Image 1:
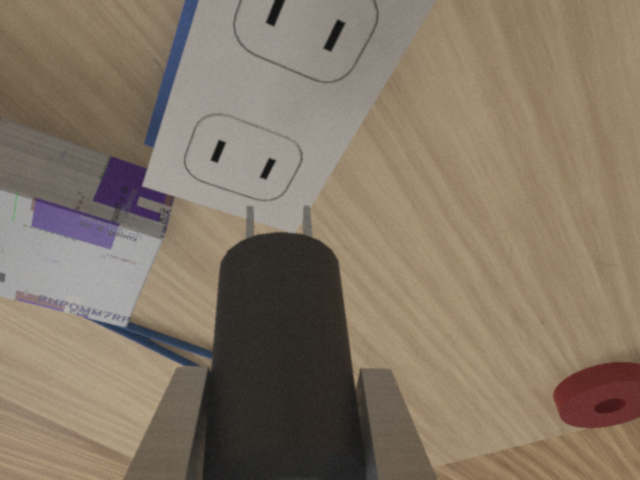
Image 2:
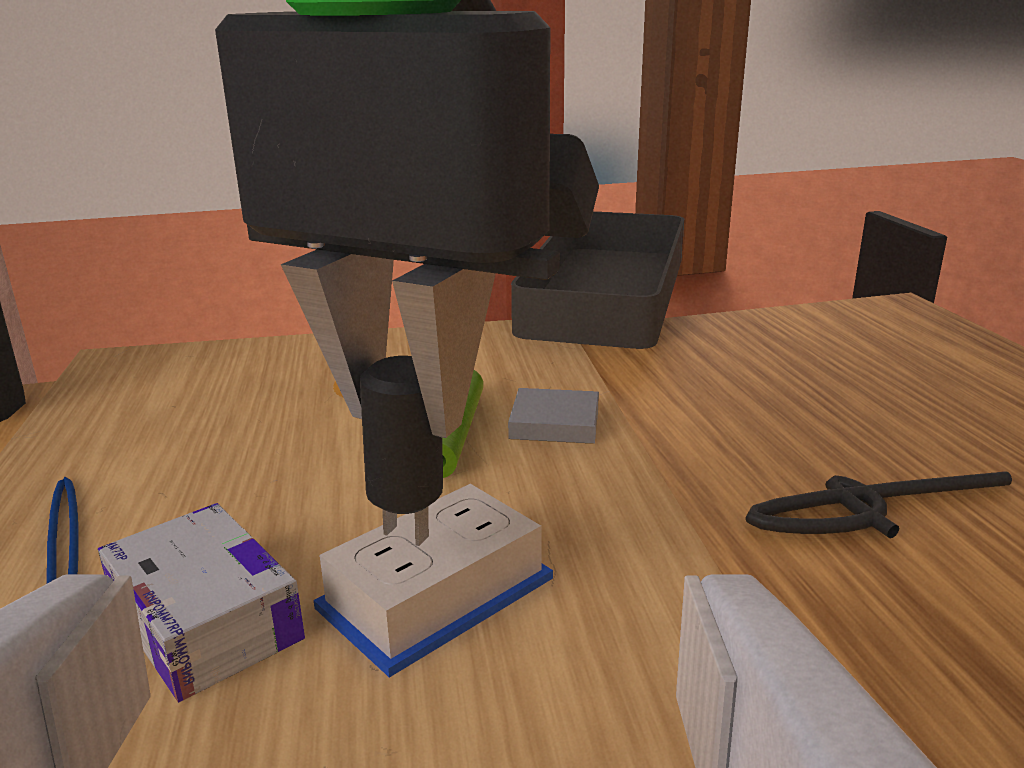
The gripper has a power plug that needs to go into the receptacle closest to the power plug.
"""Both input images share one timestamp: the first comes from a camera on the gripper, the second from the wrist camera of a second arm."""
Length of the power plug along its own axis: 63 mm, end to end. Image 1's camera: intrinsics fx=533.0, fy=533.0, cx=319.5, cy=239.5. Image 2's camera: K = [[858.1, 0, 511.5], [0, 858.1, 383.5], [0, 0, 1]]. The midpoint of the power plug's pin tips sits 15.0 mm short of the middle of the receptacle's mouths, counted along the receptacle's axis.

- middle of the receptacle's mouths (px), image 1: [243, 160]
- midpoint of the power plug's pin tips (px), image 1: [278, 215]
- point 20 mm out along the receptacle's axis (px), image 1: [236, 215]
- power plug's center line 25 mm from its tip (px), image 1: [280, 300]
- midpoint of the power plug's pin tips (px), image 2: [406, 536]
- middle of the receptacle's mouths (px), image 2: [393, 559]
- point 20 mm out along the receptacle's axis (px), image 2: [389, 511]
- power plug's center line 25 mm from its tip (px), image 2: [404, 473]
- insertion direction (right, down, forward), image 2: [0.01, 0.91, 0.42]
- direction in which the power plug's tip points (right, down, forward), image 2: [-0.03, 0.90, 0.44]
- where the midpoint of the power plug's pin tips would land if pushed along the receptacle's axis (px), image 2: [409, 572]
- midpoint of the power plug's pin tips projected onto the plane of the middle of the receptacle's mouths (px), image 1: [280, 174]
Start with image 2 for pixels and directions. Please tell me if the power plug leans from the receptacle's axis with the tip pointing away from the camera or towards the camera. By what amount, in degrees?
1° away
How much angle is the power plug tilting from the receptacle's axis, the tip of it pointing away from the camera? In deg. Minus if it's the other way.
1
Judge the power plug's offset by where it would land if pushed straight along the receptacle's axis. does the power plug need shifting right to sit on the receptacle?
no
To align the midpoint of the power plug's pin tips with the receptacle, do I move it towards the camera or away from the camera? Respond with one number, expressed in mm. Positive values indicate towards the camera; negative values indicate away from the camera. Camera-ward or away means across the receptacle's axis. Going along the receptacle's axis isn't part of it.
-8
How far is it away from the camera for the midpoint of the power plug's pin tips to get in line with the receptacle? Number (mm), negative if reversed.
8
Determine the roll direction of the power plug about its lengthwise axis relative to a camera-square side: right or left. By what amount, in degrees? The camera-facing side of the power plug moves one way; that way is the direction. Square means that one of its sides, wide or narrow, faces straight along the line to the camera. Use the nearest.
33° left
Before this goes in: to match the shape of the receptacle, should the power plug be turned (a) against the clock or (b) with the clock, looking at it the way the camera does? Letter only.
b
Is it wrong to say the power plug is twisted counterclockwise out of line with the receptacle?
No
